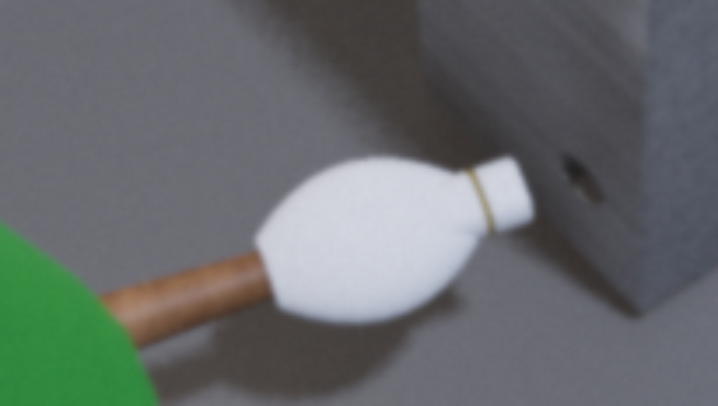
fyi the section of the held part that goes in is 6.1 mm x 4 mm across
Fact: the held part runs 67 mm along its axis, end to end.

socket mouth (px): (582, 180)
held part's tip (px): (520, 189)
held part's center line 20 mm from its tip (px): (305, 261)
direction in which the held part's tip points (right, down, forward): [0.93, -0.30, 0.23]
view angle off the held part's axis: 77°
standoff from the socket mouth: 9 mm
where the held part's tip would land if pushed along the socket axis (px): (601, 140)

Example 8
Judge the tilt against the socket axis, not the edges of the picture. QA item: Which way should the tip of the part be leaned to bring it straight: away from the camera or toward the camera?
The tip should be leaned 8° away from the camera.

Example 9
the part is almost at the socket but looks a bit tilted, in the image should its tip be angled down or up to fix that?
its tip should be angled up.

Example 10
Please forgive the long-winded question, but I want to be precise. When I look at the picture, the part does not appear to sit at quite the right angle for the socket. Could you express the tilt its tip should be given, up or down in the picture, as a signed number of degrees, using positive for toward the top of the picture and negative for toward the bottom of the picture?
+13°

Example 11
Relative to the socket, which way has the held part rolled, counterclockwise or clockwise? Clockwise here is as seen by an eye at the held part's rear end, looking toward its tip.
clockwise

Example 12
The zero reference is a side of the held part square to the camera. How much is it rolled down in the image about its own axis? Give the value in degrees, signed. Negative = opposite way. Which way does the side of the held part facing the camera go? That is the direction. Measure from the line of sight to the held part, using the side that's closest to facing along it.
-15

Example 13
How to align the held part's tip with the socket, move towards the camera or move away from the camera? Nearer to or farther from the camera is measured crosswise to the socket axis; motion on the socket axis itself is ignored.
away

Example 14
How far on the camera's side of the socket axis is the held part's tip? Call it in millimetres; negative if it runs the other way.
9
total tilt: 15°
